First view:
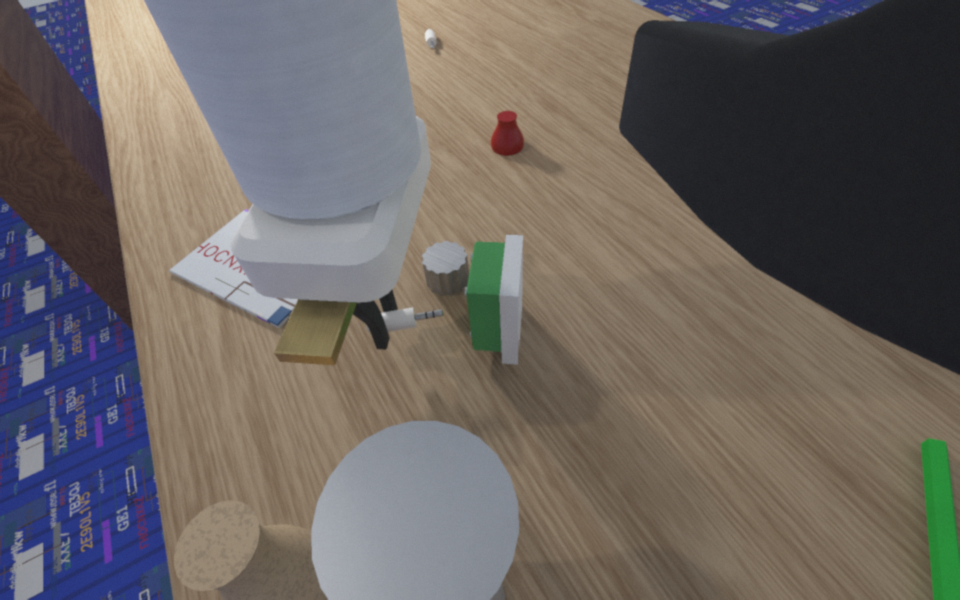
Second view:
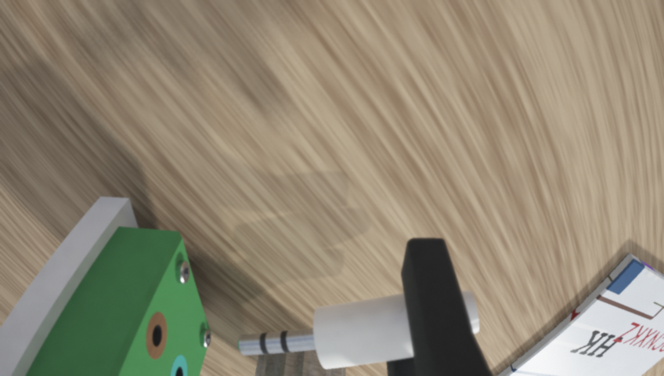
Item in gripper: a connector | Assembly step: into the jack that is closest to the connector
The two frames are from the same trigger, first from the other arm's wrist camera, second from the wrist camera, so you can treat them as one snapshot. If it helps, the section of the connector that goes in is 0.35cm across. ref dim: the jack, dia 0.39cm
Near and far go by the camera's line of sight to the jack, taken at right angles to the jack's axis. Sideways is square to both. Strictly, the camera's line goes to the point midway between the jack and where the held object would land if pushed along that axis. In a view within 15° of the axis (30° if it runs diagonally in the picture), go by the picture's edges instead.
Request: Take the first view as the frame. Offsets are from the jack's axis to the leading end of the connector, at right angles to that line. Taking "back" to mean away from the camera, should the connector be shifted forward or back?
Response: forward

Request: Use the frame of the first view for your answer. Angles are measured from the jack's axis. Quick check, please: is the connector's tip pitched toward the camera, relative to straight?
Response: No

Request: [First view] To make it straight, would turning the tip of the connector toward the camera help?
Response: Yes

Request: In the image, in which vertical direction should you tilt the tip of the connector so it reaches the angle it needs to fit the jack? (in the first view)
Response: Down

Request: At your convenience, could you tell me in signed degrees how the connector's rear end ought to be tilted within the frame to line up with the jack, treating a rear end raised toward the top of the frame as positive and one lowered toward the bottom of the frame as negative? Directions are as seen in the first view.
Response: +13°
